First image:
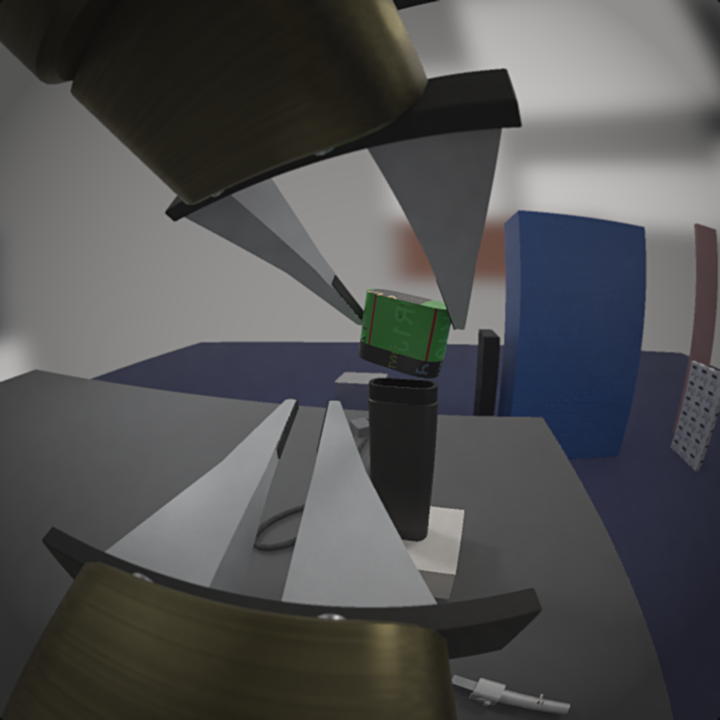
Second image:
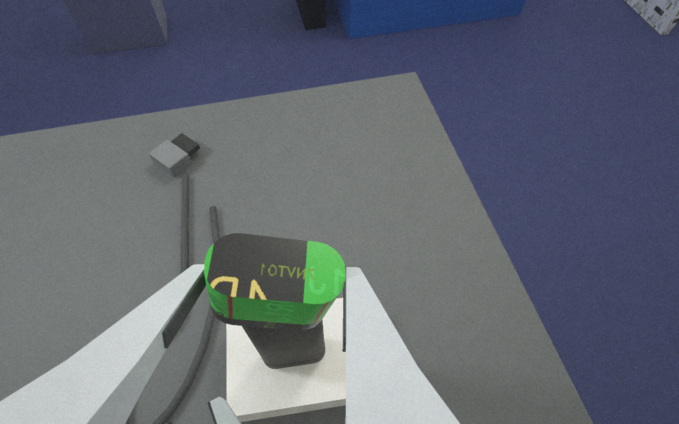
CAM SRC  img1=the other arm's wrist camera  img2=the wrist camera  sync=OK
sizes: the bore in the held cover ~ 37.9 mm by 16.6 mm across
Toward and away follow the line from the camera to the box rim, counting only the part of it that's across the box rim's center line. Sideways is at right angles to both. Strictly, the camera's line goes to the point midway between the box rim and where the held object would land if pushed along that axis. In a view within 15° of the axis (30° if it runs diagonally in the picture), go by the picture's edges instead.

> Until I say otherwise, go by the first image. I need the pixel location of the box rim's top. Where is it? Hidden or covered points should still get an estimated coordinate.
(402, 382)
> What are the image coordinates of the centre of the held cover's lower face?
(398, 363)
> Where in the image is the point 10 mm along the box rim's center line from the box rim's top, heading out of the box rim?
(402, 364)
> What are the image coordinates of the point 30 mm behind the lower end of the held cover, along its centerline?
(409, 301)
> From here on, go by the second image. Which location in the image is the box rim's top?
(272, 287)
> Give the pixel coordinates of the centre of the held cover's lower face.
(269, 300)
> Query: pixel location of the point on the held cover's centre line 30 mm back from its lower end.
(276, 269)
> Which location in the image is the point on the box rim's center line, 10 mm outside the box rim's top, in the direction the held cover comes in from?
(269, 277)
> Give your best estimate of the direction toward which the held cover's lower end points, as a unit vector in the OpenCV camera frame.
[-0.21, 0.48, 0.85]
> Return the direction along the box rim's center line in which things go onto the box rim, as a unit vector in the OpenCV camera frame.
[-0.01, 0.53, 0.85]
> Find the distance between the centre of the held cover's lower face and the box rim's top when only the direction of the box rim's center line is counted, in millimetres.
13.3 mm
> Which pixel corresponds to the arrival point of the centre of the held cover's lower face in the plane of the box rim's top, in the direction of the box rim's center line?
(274, 312)
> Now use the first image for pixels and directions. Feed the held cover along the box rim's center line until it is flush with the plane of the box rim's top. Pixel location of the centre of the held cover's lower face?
(398, 389)
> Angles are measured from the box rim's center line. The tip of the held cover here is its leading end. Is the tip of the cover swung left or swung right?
It's swung left.
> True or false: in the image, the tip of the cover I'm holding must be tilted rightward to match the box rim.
True
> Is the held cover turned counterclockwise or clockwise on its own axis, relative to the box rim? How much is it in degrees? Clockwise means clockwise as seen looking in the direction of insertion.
Clockwise, 9.5°
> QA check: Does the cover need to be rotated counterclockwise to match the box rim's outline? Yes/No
Yes
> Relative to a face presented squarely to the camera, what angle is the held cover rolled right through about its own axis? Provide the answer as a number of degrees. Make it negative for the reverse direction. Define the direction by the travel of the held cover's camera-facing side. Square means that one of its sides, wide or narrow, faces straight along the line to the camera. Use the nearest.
-19.3
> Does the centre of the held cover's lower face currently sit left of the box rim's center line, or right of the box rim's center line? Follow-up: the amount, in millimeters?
Left, 2.2 mm
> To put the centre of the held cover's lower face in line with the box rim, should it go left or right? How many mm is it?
Right, 2.2 mm
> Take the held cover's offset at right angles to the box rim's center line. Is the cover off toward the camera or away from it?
toward
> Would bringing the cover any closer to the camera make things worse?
Yes
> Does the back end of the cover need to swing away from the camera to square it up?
Yes
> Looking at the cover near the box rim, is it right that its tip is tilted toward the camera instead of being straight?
No
